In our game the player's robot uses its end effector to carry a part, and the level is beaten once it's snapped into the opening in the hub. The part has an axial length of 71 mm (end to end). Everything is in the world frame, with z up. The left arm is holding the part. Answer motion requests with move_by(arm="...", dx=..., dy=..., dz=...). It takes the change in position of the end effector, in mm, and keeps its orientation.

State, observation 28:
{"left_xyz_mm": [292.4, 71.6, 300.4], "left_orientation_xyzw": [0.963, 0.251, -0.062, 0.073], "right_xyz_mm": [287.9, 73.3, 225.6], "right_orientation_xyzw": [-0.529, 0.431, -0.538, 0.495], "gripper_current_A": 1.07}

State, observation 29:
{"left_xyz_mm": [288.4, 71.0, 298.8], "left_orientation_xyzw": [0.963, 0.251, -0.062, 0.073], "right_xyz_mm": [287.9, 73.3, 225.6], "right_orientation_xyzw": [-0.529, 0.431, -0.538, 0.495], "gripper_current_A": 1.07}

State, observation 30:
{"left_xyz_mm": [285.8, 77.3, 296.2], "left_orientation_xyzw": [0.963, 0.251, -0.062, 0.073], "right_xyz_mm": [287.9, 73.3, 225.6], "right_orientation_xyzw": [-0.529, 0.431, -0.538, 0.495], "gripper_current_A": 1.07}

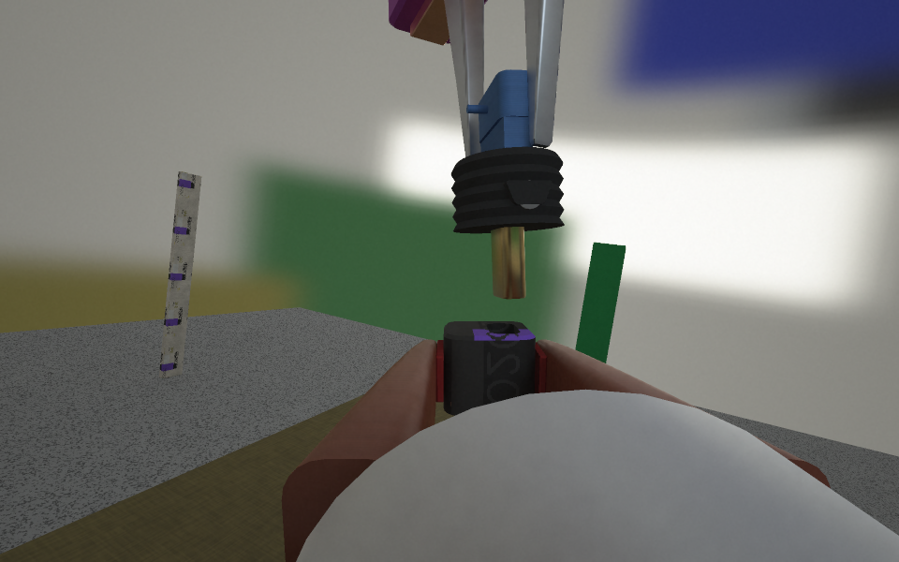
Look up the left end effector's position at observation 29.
[288.4, 71.0, 298.8]
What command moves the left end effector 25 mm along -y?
move_by(arm="left", dx=0.0, dy=-25.0, dz=0.0)
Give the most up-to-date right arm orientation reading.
[-0.529, 0.431, -0.538, 0.495]
